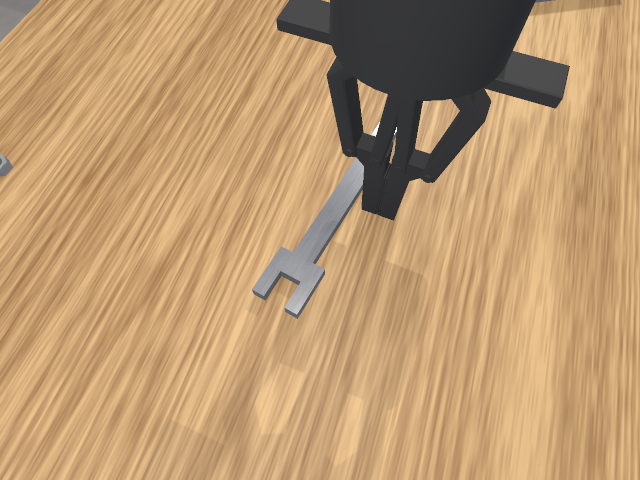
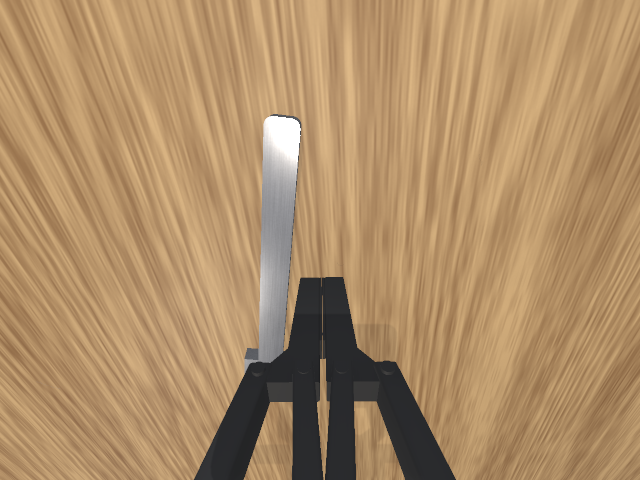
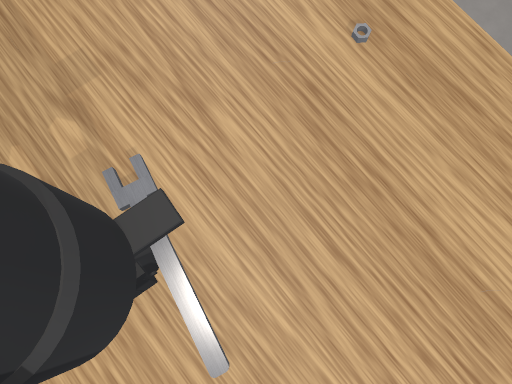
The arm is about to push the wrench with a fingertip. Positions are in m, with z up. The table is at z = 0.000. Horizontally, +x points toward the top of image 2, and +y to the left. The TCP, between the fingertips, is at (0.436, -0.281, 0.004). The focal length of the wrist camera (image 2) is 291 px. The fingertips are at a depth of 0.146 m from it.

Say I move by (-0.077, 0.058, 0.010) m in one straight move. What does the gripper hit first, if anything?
The wrench

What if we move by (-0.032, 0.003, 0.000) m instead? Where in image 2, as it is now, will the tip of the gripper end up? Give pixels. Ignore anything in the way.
(316, 332)

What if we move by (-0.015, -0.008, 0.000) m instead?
(336, 308)
